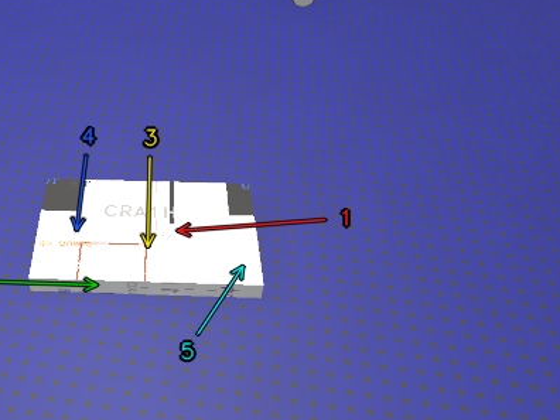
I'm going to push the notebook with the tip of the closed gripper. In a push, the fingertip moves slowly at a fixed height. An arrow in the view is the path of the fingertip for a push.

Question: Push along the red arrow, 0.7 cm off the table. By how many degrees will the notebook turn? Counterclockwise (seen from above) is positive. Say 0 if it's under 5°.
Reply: 0
